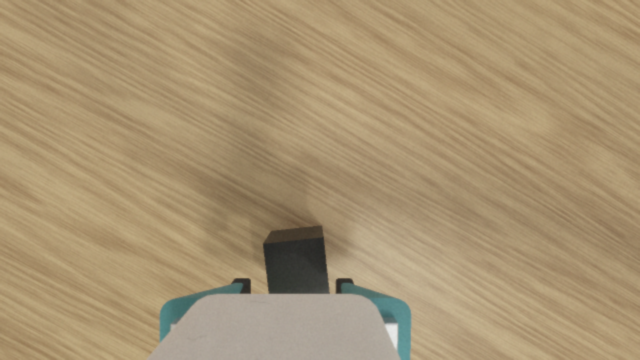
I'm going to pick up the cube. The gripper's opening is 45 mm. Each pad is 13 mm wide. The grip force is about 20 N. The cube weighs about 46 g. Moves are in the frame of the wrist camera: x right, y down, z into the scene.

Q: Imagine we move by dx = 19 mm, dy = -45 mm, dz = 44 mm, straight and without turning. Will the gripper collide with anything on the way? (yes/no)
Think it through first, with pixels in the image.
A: Path of the gripper's tip: (293, 292) to (326, 202)
Height above the table: 60 mm to 14 mm
After 33 mm, a finger hits the cube at (272, 253).
Answer: yes

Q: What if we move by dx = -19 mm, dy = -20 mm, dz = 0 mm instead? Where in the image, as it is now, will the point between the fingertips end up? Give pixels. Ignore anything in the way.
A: (257, 255)
